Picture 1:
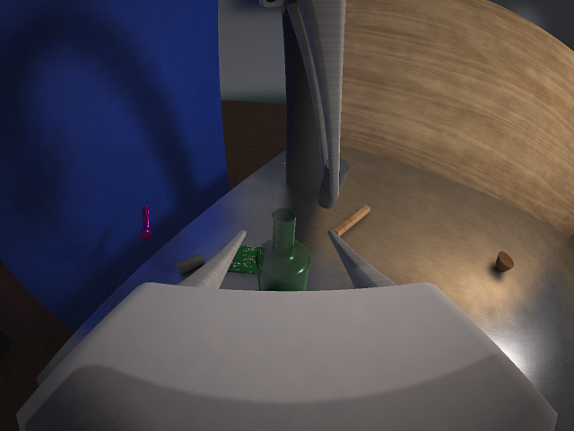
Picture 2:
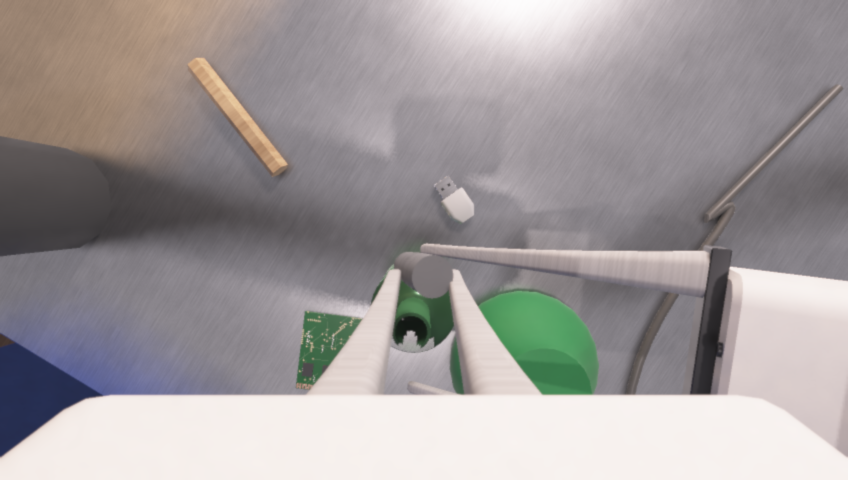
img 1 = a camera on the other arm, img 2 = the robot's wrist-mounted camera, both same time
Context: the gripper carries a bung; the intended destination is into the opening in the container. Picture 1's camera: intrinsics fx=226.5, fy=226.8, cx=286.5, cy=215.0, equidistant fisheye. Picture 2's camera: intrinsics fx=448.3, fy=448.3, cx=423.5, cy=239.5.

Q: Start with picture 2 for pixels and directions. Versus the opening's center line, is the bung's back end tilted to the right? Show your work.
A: Leading end at (408, 266)
30 mm back along its center line: (428, 274)
If it were straight, that would be at (405, 276)
The difference has a component of 23.2 px to the right
At about 2.83 px/mm, that's 23.2 / 2.83 = 8.2 mm
Its back end leans asin(8.2 / 30) = 16° that way, so its leading end points to the left
Final answer: yes

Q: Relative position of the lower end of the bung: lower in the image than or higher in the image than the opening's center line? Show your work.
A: Leading end at (408, 266), opening at (411, 331)
Gap along the axis ≈ 10.1 mm
Pushed straight in, it lands at (409, 264)
Its miss has a component of 67.8 px toward the top of the picture
Scale that way ≈ 2.24 px/mm
Offset = 67.8 / 2.24 = 30.3 mm
Final answer: higher

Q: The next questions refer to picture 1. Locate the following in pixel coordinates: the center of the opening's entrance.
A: (283, 215)

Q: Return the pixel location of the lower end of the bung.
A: (326, 201)

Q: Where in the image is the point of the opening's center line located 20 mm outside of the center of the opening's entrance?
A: (284, 191)

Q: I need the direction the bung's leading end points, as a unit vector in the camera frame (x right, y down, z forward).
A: [-0.06, 0.58, 0.81]

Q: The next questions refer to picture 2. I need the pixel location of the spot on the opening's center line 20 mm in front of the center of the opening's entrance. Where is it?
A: (409, 344)

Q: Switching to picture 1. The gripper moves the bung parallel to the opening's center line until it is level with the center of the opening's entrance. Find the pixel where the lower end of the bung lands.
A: (324, 213)
